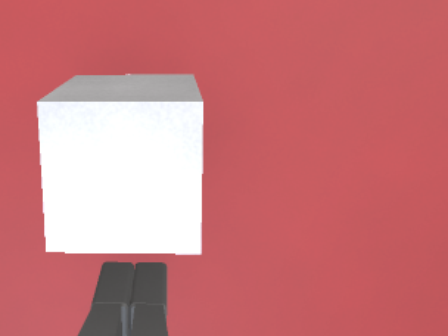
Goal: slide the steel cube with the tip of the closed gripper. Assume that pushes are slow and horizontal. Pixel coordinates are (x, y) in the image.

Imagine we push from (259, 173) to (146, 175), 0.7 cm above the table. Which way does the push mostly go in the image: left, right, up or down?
left

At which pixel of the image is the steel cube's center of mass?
(129, 151)

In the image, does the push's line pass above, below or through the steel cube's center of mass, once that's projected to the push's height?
Below it

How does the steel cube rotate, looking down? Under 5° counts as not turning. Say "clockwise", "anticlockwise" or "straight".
clockwise
